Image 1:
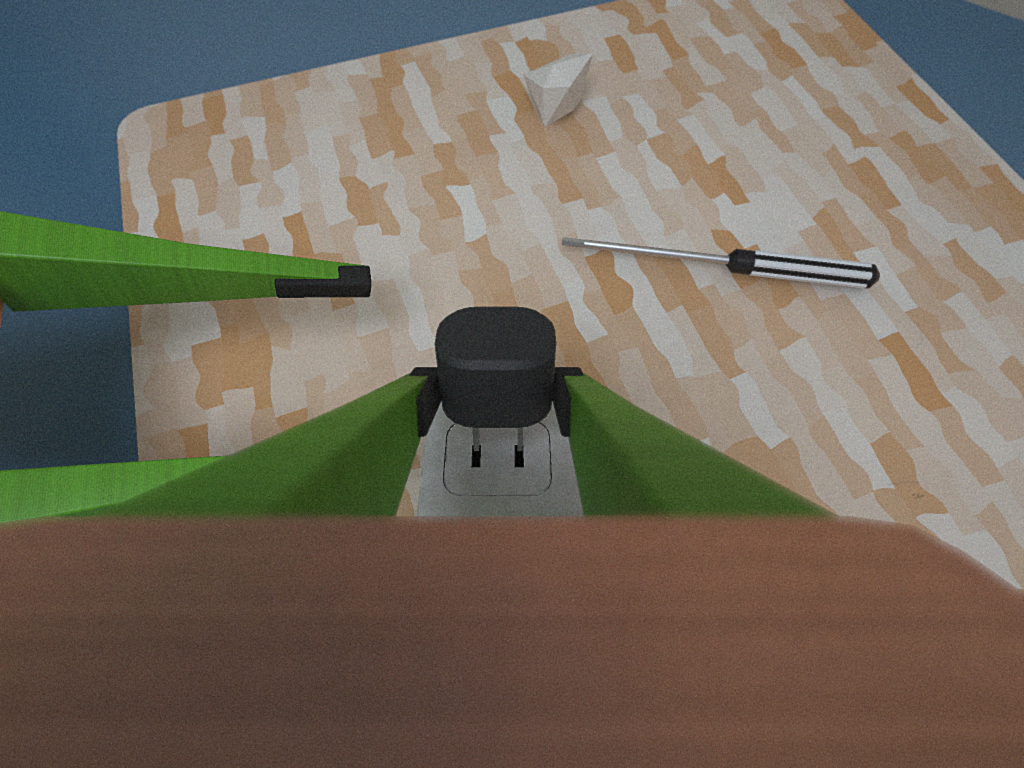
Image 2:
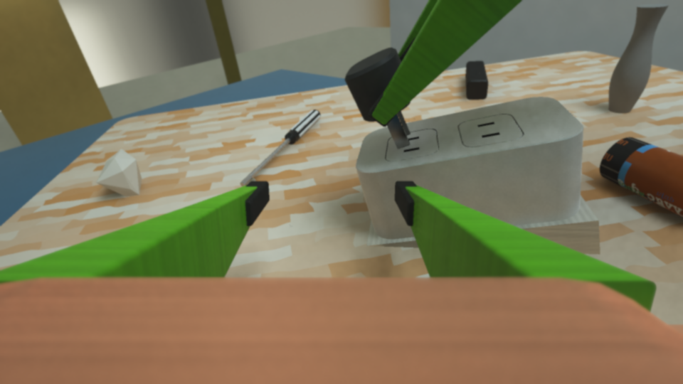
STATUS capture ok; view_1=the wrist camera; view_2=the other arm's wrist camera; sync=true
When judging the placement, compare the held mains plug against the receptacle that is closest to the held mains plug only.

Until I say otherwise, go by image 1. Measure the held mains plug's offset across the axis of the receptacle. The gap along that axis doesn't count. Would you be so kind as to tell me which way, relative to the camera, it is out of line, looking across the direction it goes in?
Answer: Away from the camera
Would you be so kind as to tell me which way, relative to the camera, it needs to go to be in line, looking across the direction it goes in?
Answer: Toward the camera
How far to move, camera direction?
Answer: 3.1 mm toward the camera.
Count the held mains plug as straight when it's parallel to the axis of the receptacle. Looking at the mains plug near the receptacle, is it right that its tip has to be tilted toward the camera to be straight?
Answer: No
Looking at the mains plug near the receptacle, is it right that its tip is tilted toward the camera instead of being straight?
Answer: Yes
